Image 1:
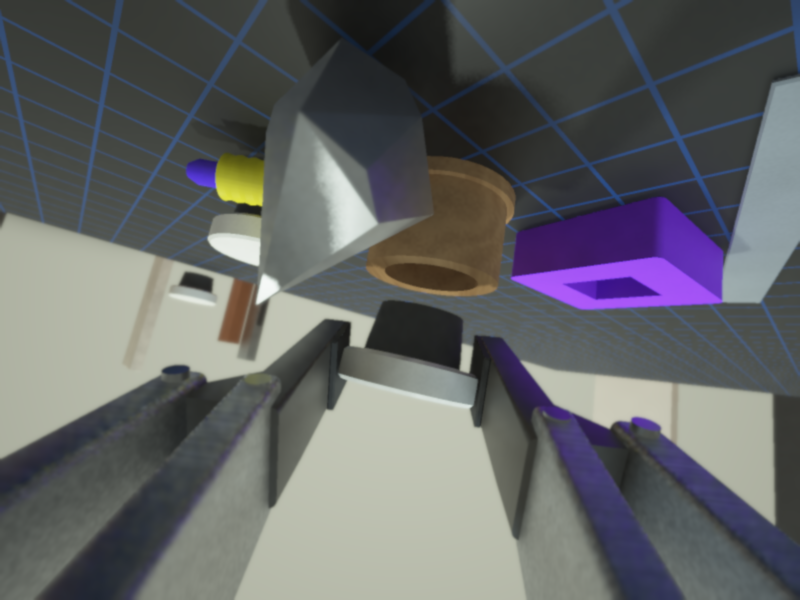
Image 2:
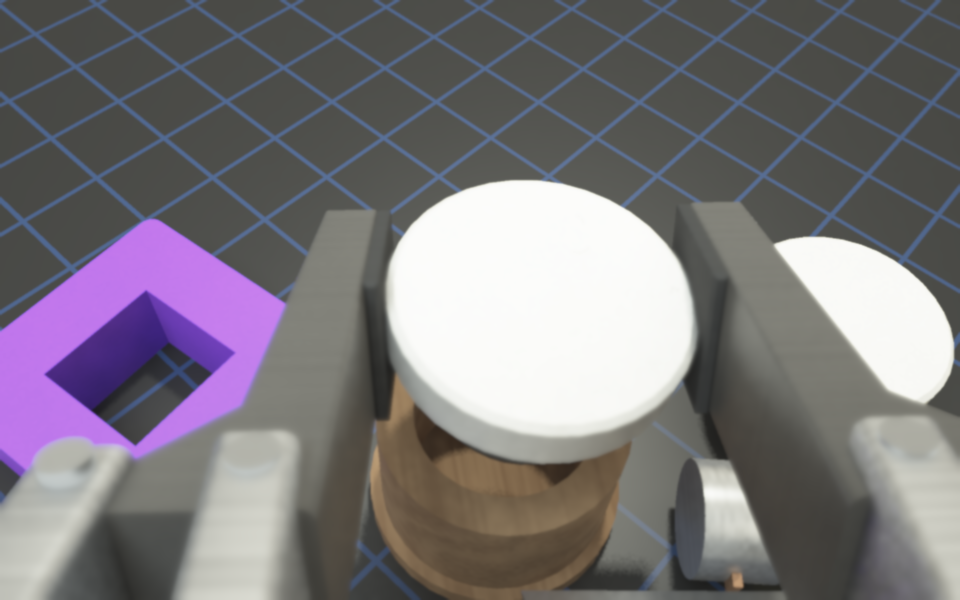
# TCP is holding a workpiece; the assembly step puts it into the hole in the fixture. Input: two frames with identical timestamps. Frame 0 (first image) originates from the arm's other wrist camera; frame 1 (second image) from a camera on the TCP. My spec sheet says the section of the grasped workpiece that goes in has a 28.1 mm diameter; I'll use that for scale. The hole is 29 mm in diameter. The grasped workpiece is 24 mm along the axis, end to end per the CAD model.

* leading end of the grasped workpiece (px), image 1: (422, 312)
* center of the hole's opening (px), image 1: (430, 278)
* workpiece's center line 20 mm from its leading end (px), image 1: (407, 378)
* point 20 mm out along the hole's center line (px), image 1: (420, 342)
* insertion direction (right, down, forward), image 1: [0.17, -0.97, 0.19]
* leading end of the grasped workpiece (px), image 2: (517, 387)
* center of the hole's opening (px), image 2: (504, 411)
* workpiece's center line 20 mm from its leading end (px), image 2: (540, 307)
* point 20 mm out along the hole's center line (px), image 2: (515, 341)
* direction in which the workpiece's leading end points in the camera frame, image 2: [-0.11, 0.59, 0.80]
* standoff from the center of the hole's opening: 11.3 mm
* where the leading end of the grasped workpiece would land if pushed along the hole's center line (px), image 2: (511, 423)
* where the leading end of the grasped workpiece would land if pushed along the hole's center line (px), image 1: (427, 276)

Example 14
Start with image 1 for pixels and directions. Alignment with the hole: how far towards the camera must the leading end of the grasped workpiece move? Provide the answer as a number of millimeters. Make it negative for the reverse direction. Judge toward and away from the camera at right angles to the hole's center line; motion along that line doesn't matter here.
-2.3

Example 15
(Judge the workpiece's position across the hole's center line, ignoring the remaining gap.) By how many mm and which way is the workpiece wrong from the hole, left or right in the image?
0.9 mm left

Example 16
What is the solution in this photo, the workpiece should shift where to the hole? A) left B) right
B

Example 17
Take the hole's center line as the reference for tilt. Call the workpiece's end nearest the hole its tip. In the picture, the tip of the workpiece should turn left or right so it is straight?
left

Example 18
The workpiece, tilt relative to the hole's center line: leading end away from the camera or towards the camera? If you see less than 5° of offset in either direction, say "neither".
neither

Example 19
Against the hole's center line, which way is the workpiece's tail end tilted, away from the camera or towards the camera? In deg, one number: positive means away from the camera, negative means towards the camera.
0
